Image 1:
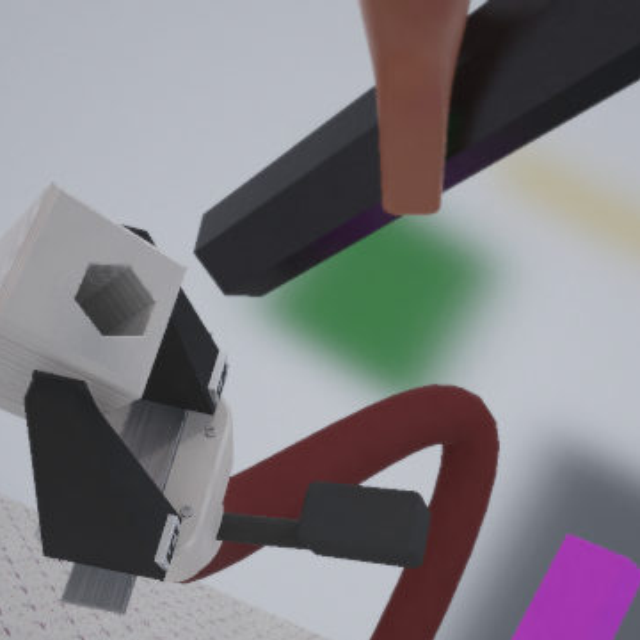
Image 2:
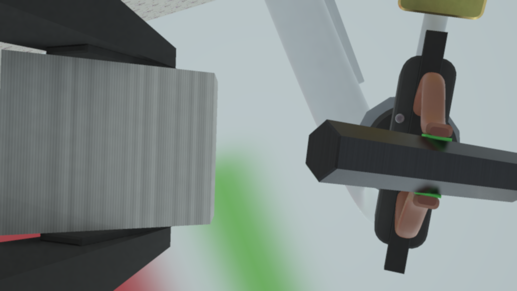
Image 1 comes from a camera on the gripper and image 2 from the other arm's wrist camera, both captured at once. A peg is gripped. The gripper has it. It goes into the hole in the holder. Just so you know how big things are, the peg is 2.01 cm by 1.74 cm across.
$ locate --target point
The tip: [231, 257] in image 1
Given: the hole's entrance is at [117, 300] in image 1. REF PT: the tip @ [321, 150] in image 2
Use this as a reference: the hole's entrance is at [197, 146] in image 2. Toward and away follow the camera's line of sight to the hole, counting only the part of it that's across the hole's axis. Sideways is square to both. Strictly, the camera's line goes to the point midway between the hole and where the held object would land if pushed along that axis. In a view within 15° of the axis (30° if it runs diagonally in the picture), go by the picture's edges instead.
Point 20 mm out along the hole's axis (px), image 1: [157, 272]
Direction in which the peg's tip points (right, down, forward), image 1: [-0.74, 0.25, 0.62]
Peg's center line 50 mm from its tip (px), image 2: [434, 166]
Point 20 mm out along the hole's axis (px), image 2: [257, 148]
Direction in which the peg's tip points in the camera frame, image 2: [-0.87, -0.12, -0.47]
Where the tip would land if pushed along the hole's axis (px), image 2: [207, 147]
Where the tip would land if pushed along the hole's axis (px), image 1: [142, 313]
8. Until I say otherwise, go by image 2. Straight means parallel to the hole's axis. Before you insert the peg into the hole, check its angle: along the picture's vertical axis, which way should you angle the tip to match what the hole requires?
Down
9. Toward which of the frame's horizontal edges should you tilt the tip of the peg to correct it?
Toward the bottom edge
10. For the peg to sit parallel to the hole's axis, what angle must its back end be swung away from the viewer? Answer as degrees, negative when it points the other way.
2
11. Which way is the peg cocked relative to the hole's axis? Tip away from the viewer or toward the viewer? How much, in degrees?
Away, 2°
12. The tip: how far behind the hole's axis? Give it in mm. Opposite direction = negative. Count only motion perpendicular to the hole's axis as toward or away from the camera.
-6.7
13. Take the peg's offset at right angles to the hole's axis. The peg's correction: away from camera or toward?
Away from the camera.
